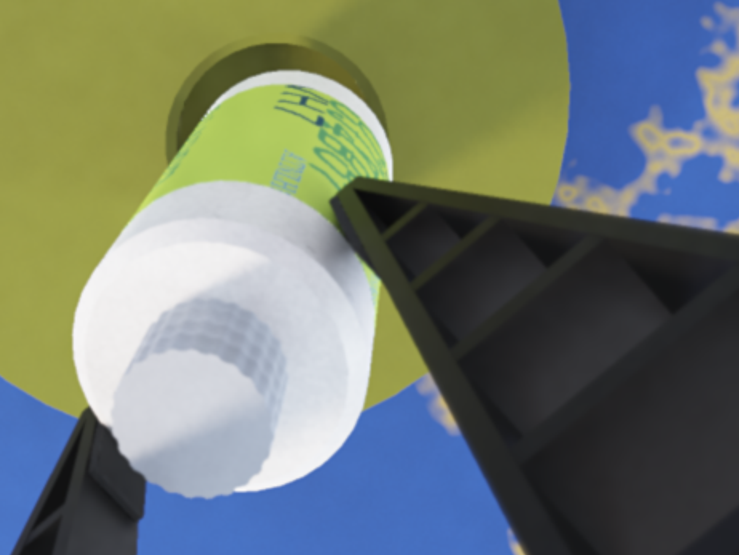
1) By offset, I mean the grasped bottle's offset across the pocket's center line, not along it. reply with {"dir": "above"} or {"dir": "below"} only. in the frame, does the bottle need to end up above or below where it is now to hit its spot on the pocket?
{"dir": "above"}
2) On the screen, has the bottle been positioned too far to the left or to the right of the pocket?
It has been positioned too far to the right.
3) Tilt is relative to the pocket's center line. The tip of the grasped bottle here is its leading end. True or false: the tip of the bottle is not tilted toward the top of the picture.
False
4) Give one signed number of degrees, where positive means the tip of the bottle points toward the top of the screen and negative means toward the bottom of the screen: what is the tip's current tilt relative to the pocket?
7.9
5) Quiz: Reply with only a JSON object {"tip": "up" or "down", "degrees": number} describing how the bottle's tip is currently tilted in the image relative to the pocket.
{"tip": "up", "degrees": 7.9}
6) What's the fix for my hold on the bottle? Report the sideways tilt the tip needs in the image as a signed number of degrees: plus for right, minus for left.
-9.2°
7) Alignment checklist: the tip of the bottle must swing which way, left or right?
left
